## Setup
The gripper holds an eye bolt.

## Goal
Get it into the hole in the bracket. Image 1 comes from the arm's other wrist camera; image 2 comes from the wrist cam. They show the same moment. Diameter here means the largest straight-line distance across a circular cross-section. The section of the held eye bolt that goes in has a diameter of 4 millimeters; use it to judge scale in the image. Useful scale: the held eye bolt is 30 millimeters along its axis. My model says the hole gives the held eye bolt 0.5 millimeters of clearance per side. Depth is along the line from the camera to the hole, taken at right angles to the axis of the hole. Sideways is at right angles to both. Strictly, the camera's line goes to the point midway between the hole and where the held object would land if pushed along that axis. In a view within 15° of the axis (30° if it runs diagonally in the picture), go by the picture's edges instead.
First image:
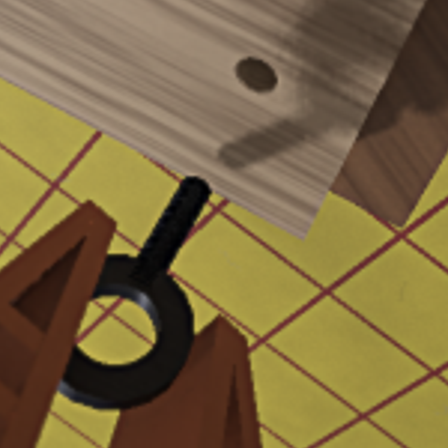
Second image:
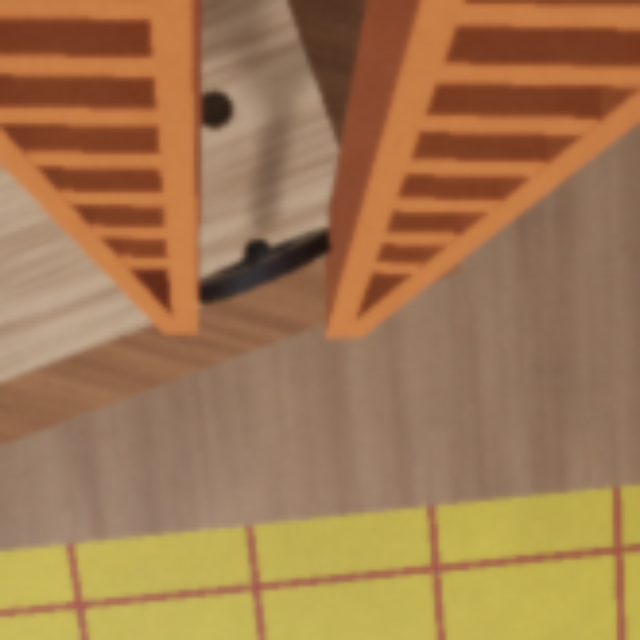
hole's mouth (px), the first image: [256, 75]
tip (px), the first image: [197, 187]
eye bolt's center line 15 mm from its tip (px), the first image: [140, 283]
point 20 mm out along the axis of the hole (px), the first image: [174, 206]
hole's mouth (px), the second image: [214, 109]
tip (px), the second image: [257, 253]
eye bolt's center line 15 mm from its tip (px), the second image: [261, 262]
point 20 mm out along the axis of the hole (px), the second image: [213, 117]
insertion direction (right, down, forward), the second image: [0.03, -0.31, 0.95]
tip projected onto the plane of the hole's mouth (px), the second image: [257, 249]
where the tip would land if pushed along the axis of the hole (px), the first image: [209, 166]
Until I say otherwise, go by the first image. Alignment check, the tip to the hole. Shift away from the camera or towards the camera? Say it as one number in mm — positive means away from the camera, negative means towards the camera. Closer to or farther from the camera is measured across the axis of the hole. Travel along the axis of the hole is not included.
-19
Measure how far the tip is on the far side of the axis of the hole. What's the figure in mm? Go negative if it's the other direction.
19
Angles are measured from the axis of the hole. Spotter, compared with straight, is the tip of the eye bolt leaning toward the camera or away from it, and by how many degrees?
Away from the camera, 3°
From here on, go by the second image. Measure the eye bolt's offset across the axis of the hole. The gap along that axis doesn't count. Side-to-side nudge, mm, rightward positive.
-6 mm
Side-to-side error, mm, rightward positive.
6 mm
